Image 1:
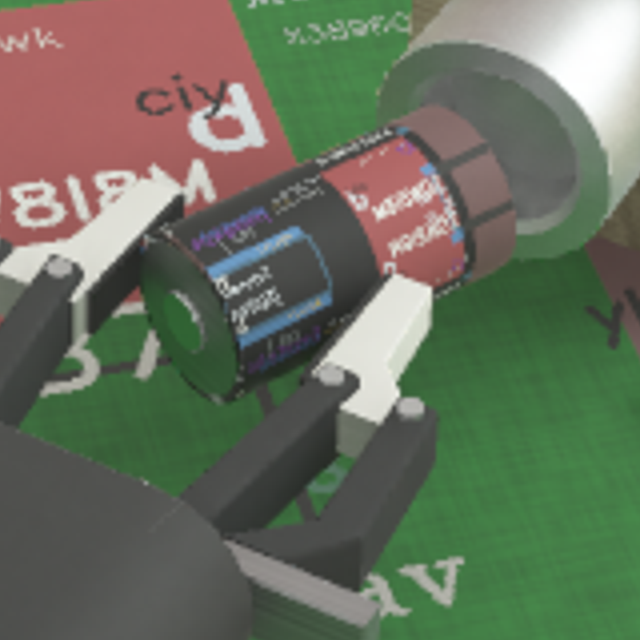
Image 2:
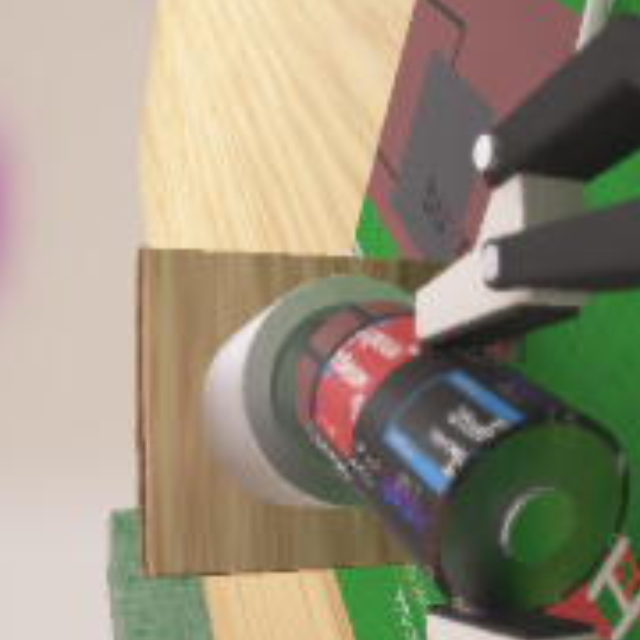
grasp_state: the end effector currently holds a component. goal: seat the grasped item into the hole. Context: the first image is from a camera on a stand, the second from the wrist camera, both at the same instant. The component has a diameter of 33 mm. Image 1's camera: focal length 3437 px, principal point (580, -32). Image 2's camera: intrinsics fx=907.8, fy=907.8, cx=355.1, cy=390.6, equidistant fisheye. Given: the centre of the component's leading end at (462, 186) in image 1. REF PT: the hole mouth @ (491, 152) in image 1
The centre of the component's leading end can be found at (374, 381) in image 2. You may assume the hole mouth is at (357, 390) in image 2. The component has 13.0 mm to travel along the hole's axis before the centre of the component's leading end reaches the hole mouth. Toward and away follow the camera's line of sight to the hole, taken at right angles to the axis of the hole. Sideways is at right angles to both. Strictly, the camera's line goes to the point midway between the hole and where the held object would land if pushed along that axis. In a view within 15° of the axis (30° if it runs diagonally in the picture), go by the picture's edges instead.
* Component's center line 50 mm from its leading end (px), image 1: (239, 294)
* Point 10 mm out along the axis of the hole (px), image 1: (467, 181)
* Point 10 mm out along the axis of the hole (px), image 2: (373, 385)
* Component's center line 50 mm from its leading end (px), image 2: (498, 490)
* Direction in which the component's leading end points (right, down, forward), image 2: [-0.35, -0.33, 0.88]
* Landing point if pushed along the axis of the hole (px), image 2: (352, 388)
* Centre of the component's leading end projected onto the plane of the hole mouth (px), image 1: (493, 149)
